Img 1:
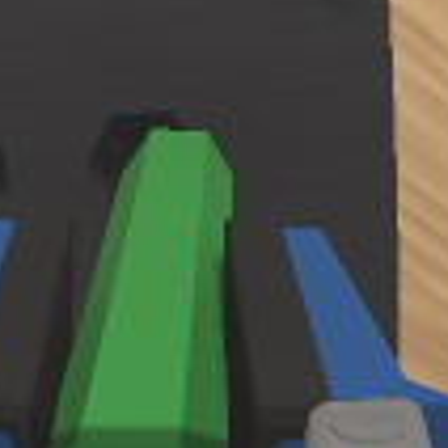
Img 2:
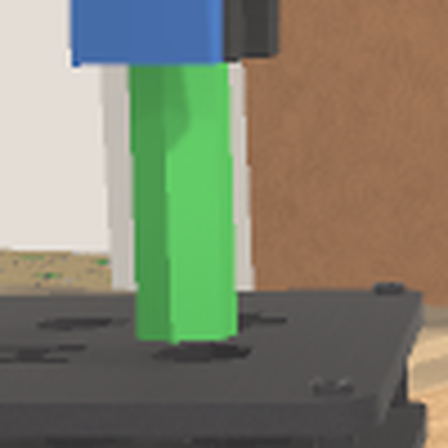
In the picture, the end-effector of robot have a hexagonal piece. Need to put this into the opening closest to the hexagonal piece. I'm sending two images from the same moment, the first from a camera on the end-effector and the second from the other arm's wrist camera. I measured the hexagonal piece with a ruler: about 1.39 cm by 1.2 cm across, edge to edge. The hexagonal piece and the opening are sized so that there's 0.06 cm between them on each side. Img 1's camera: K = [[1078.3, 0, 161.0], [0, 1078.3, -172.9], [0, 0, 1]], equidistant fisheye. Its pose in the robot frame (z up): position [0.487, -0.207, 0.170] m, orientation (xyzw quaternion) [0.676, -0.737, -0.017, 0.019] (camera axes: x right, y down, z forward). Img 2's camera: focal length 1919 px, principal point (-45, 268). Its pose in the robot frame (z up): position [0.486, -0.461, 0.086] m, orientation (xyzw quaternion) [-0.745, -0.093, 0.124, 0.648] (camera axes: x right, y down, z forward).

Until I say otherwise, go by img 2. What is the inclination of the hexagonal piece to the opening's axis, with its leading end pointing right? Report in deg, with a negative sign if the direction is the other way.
-1
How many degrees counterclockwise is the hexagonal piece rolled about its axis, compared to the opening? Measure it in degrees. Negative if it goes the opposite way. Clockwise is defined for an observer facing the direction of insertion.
-7
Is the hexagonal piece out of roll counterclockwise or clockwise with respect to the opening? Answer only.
Clockwise
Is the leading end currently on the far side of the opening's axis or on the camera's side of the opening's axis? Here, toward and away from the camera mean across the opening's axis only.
Camera's side
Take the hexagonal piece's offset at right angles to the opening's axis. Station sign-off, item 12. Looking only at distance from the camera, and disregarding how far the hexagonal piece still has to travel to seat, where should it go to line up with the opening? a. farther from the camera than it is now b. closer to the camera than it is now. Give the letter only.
a
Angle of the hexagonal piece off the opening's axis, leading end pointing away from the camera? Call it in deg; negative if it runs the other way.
-4
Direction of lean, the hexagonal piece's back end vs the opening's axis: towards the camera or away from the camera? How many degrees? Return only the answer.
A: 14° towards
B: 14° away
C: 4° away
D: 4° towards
C
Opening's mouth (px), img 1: (145, 161)
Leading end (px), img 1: (178, 174)
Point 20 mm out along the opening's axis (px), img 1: (143, 222)
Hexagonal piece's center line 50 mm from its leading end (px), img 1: (146, 386)
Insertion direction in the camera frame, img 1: [0.00, -0.05, 1.00]
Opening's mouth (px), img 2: (201, 353)
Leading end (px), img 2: (187, 336)
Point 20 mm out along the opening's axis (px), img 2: (194, 209)
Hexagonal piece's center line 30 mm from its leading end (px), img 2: (180, 116)
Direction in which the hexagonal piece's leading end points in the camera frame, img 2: [0.04, 1.00, 0.06]
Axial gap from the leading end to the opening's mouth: 0.0031 m
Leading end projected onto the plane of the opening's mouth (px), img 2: (188, 358)
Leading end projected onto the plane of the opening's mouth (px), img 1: (177, 165)
